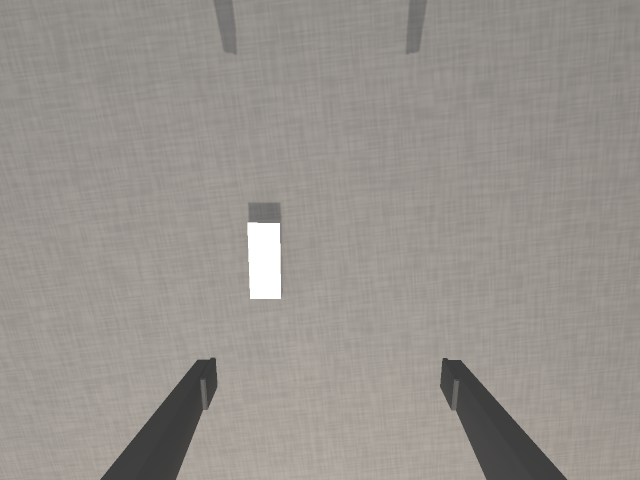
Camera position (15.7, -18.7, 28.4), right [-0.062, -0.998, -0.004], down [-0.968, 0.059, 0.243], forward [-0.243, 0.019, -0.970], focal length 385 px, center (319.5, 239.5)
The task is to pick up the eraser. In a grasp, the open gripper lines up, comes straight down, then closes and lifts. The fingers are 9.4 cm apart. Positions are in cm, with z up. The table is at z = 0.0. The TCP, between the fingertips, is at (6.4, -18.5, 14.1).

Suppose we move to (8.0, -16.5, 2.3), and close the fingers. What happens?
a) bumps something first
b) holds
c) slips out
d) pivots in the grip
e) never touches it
e

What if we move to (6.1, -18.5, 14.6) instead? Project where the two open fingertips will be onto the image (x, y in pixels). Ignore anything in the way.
(214, 386) and (444, 387)

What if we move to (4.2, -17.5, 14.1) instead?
(201, 419) and (417, 420)
